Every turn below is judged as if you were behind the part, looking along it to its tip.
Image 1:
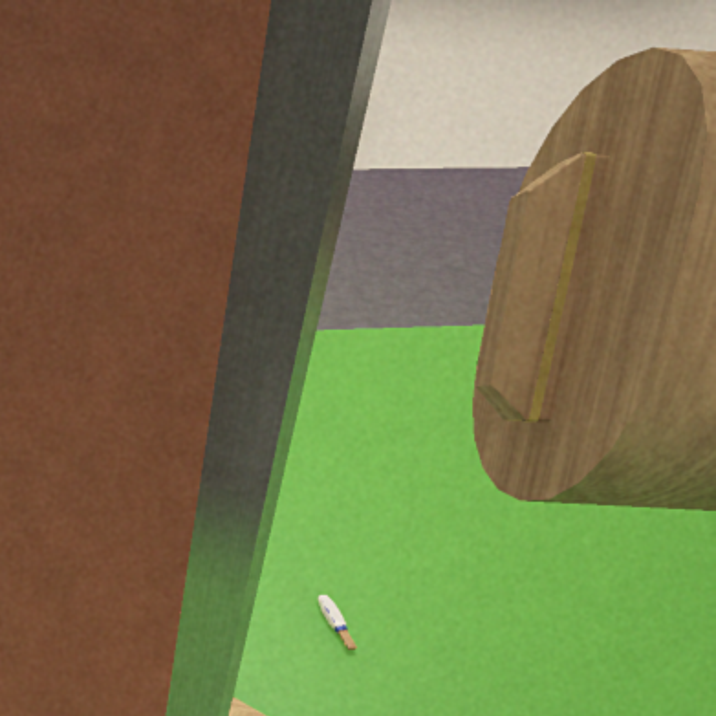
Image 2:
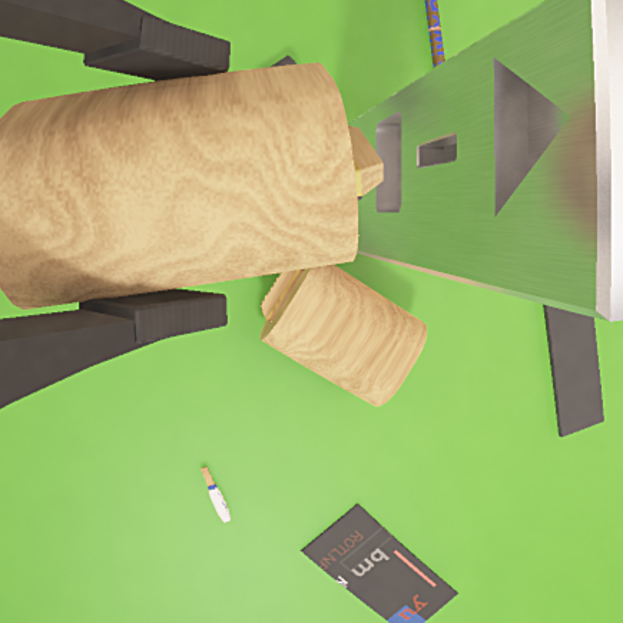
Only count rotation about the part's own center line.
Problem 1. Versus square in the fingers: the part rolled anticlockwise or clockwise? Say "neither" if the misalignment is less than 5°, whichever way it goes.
Clockwise
